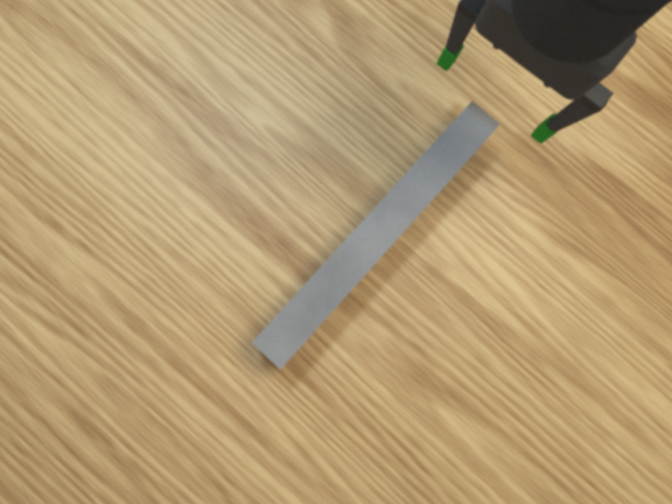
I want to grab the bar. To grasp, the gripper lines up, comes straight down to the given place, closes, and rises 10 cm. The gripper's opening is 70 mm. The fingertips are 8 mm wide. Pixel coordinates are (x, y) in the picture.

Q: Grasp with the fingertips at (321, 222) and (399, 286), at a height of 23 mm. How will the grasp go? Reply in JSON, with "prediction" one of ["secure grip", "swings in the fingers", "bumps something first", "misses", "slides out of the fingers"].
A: {"prediction": "secure grip"}
